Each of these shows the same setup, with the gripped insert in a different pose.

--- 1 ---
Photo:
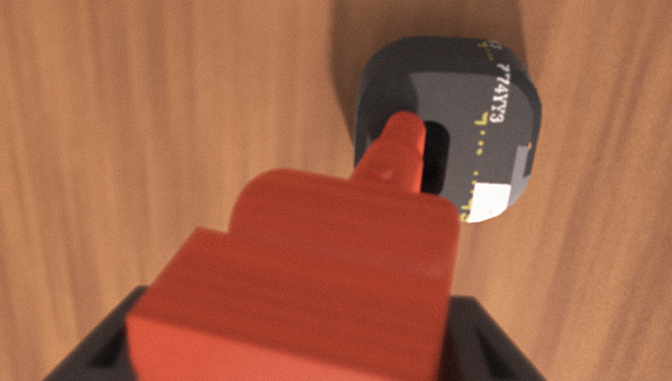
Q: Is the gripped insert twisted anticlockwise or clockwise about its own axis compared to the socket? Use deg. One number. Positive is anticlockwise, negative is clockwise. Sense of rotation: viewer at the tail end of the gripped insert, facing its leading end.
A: 0.0
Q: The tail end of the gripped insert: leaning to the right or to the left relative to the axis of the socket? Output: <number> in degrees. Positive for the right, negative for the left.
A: -13.9
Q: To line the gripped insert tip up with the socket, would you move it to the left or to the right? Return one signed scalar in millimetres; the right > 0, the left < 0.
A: 3.0
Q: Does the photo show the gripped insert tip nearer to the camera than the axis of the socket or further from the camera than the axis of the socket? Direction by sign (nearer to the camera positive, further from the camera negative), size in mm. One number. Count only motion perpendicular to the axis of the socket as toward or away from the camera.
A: 3.9
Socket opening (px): (424, 162)
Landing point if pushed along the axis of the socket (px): (403, 145)

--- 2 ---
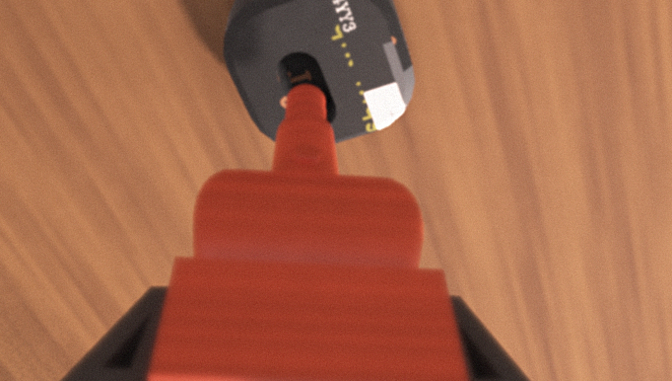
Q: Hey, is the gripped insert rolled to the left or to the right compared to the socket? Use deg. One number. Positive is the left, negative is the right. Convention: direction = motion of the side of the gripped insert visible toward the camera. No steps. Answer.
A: -24.2
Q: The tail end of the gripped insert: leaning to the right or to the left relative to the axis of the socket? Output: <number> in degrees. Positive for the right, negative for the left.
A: 0.0
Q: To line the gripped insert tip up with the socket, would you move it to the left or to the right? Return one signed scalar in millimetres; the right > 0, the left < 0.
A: 0.5
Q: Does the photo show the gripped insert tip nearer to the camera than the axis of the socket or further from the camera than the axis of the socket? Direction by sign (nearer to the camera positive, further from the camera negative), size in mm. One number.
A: -0.4
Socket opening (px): (307, 91)
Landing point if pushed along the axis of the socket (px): (304, 93)

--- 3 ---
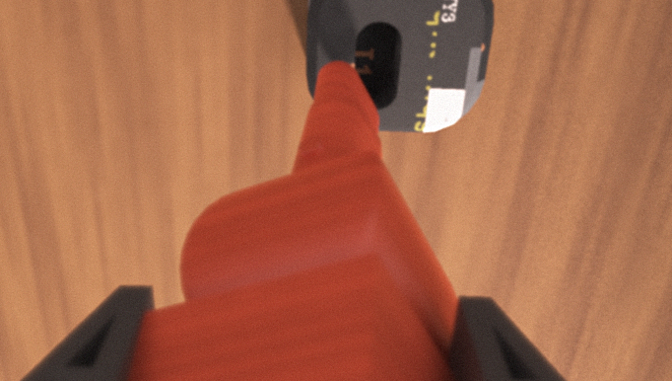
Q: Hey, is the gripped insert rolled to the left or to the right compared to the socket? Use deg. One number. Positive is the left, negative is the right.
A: 27.8
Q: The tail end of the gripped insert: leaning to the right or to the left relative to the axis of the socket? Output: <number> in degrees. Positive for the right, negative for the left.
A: -6.2
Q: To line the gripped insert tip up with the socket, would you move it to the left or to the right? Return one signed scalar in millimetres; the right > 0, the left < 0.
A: 5.0
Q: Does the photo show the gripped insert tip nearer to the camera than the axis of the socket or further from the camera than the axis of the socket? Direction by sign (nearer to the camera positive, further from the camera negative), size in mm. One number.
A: -1.6
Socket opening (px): (377, 67)
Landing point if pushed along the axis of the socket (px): (348, 79)

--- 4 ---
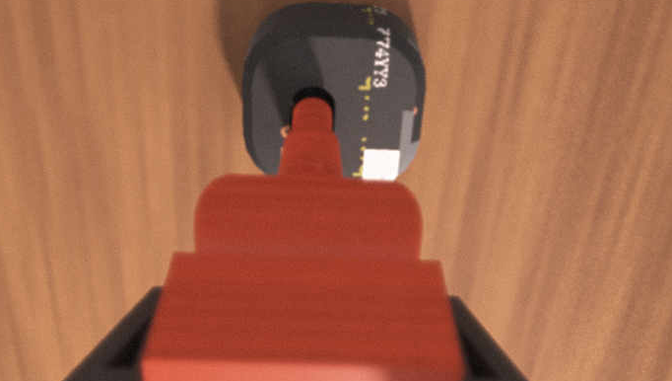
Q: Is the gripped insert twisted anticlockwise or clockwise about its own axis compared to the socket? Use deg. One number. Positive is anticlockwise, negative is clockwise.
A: 0.0
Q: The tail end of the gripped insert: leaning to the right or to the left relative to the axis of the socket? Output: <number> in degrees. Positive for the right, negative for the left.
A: 0.0
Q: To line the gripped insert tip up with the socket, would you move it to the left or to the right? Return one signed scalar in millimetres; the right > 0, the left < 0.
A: 0.0
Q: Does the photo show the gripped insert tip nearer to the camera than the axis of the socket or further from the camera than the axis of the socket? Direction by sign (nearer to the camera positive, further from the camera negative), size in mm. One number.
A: 0.0
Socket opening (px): (312, 129)
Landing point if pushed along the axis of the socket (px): (312, 129)

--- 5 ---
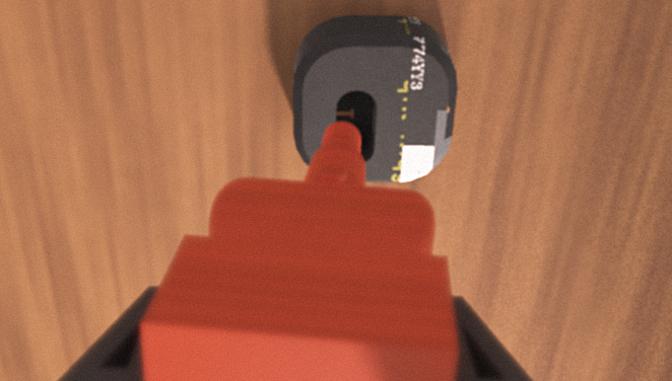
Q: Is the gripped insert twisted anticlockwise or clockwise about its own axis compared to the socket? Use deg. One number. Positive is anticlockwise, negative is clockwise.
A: -1.7
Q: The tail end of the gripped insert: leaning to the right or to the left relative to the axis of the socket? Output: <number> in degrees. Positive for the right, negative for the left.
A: -4.5
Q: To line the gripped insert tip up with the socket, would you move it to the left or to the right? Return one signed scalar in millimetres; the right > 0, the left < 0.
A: 3.0
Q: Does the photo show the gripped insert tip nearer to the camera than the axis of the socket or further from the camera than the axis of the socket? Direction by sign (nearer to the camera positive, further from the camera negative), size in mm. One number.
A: 2.7
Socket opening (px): (355, 128)
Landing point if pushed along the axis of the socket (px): (339, 117)

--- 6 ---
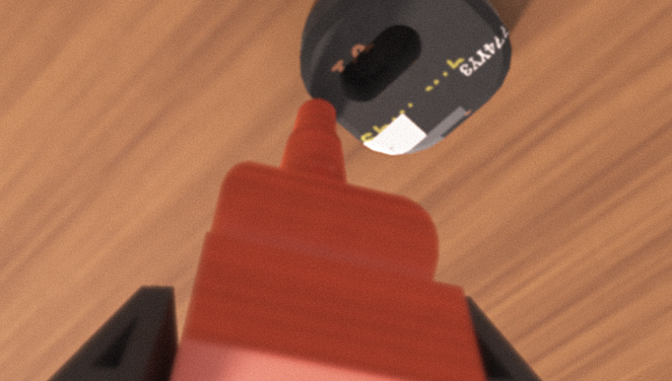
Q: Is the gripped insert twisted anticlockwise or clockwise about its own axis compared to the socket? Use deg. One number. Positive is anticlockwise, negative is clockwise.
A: 28.6
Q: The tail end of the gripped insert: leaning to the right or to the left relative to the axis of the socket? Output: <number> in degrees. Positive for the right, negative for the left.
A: 0.0
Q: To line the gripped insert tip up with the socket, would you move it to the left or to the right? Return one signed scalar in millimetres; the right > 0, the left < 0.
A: 12.0
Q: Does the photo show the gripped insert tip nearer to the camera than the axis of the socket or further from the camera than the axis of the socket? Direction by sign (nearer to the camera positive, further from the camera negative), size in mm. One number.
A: -10.8
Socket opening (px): (379, 64)
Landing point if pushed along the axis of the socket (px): (310, 126)

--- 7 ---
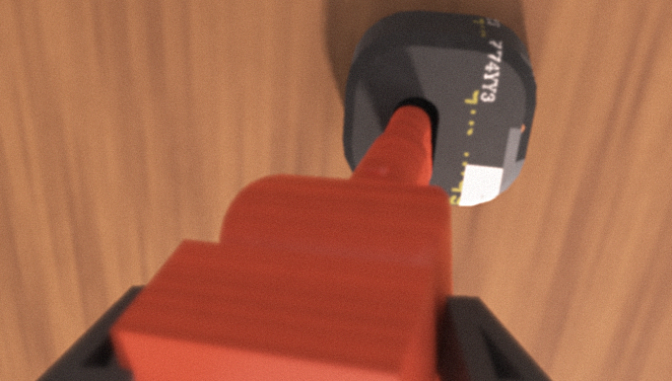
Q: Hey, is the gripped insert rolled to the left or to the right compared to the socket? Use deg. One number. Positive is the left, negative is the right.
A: 8.1
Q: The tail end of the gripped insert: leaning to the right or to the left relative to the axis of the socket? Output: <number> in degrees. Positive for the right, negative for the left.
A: -9.7
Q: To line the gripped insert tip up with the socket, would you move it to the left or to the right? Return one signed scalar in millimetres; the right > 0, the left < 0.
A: 0.0
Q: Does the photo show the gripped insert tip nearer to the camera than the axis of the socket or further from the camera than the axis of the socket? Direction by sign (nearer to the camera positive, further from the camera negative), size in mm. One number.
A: -0.4
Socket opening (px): (413, 140)
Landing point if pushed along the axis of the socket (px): (413, 142)

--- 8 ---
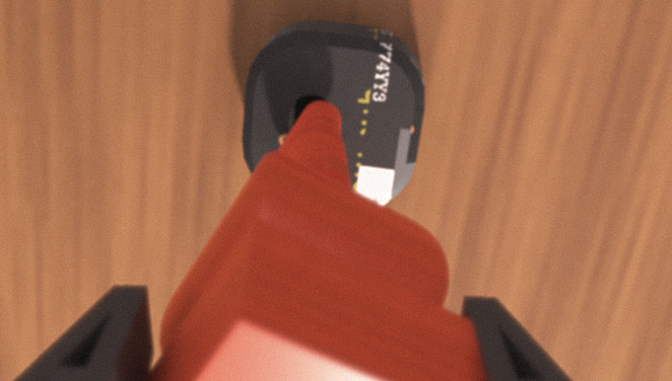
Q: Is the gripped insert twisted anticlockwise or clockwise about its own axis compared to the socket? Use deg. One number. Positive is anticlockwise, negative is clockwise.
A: -25.4
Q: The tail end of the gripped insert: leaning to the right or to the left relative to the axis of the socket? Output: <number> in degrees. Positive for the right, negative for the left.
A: 7.0
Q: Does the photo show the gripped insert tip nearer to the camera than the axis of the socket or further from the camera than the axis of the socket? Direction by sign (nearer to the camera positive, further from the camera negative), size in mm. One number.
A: 1.8
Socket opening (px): (309, 139)
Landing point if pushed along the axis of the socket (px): (310, 129)
